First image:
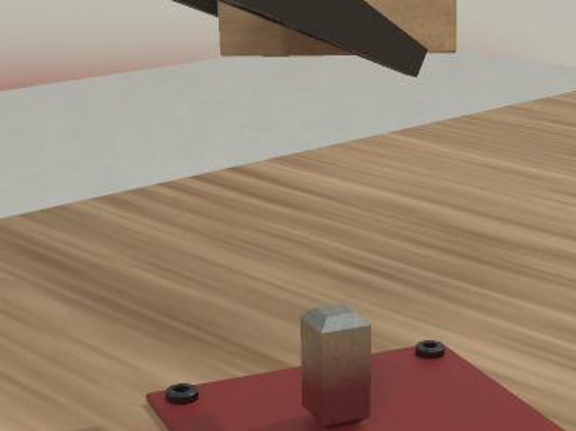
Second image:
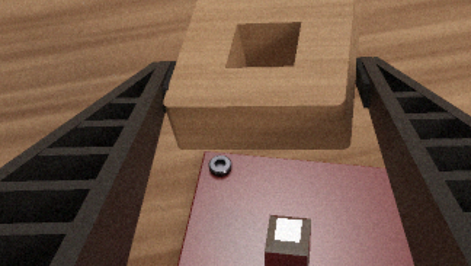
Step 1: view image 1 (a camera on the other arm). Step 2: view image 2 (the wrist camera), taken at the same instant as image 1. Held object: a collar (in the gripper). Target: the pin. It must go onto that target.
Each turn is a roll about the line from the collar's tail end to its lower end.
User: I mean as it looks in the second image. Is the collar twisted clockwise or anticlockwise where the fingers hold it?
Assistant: Clockwise
